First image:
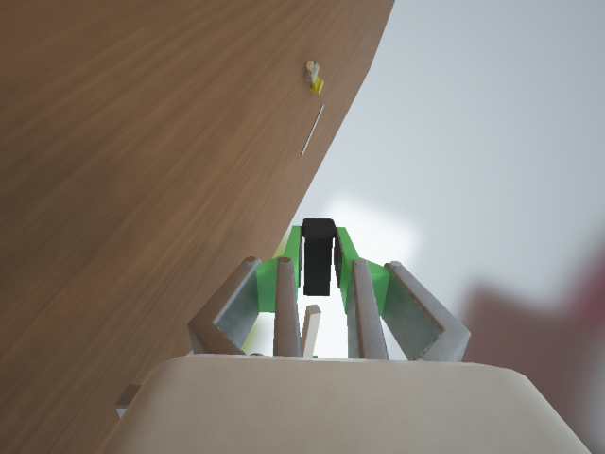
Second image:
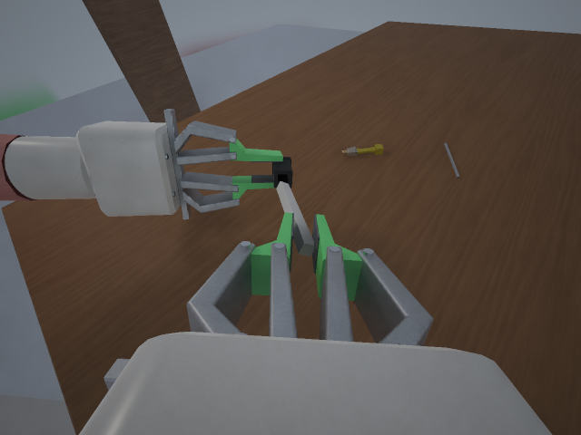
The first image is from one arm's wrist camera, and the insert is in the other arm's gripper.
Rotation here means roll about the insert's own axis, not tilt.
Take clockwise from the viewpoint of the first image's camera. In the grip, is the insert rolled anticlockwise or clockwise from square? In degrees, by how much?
Anticlockwise, 24°
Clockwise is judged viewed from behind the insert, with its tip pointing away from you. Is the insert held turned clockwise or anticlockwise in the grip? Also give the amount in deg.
Clockwise, 24°
